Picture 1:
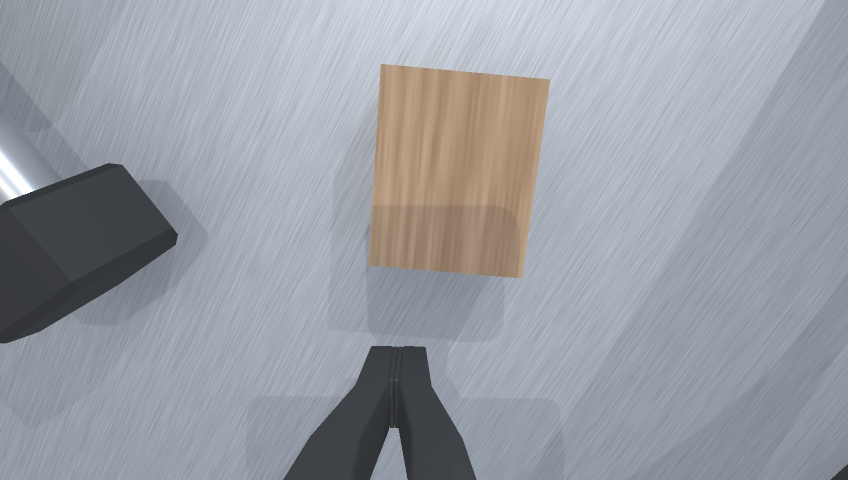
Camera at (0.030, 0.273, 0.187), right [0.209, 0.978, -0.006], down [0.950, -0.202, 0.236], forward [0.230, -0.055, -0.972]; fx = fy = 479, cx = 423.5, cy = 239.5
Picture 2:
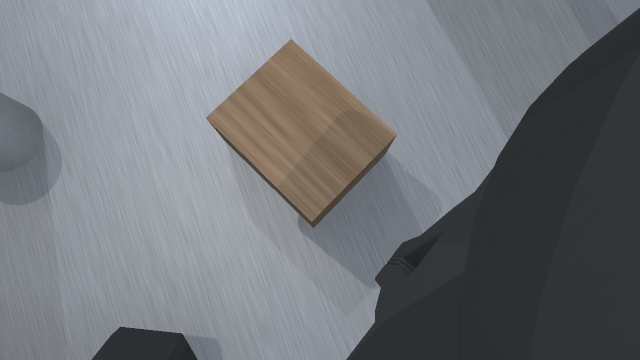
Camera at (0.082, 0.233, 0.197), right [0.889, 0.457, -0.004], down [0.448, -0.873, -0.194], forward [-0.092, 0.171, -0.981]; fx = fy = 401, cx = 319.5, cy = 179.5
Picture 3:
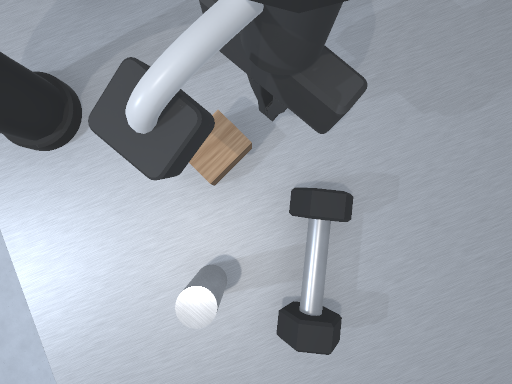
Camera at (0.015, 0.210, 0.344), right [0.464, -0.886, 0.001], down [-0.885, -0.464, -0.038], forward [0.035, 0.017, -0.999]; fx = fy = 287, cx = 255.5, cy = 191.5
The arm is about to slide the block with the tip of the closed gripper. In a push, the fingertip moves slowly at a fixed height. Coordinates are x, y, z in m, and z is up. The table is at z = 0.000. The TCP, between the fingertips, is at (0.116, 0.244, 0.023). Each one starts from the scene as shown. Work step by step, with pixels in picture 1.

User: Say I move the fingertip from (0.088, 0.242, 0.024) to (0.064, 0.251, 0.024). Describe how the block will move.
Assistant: Center of mass: (452, 171)
Path: (376, 301) to (384, 232)
Looking along the push, its line passes 0.021 m left of the center of mass.
Pushing on the left turns it clockwise.
Answer: It slides, and turns clockwise by about 10° (seen from above).

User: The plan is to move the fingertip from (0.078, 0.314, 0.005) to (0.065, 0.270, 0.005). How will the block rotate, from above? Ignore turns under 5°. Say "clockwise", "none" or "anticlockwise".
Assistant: Center of mass: (452, 171)
Path: (555, 224) to (437, 214)
Looking along the push, its line passes 0.018 m left of the center of mass.
Pushing on the left turns it clockwise.
Answer: clockwise

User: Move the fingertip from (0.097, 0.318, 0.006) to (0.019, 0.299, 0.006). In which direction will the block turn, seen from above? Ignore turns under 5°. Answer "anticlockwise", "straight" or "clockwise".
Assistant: Center of mass: (452, 171)
Path: (574, 268) to (491, 75)
Looking along the push, its line passes 0.027 m right of the center of mass.
Pushing on the right turns it counterclockwise.
Answer: anticlockwise

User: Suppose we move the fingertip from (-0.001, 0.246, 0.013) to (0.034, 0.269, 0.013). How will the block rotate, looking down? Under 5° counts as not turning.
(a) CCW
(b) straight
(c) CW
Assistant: Center of mass: (452, 171)
Path: (331, 46) to (419, 136)
The line of the push goes through the center of mass.
The fingertip meets that side 40° from head-on, so it slides along it, and the force ends up left of the center of mass.
That turns it clockwise.
Answer: c

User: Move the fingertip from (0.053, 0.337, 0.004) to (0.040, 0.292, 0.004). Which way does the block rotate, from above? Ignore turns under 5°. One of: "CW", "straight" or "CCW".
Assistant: Center of mass: (452, 171)
Path: (606, 147) to (480, 137)
Looking along the push, its line passes 0.012 m right of the center of mass.
Pushing on the right turns it counterclockwise.
Answer: CCW
